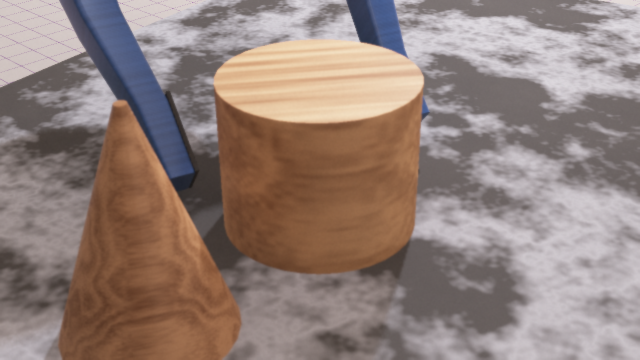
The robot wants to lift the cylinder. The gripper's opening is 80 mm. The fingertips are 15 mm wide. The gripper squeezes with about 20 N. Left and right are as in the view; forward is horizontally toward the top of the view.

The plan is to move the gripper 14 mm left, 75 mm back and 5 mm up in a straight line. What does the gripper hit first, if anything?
The cylinder
